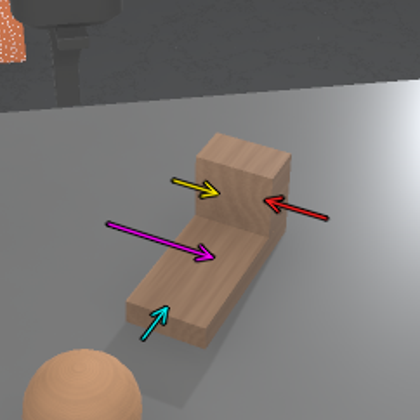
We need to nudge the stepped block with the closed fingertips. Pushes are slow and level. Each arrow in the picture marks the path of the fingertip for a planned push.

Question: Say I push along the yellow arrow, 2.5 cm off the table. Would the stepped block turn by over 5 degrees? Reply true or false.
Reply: true
